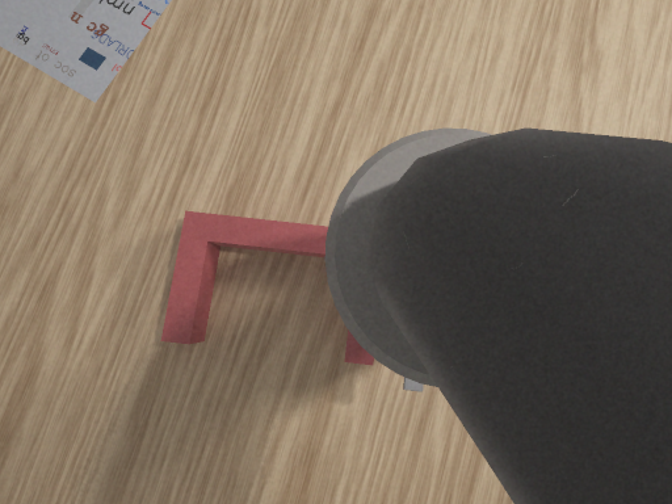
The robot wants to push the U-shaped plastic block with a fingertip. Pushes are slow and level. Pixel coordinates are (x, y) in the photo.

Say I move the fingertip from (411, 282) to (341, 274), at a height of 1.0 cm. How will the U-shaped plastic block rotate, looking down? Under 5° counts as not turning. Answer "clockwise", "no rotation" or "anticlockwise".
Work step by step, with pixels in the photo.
In the photo, it goes mostly left.
The center of mass is at (283, 268).
The push's line passes through the center of mass.
Pushing left, through the center of mass, slides it with almost no turn.
Answer: no rotation
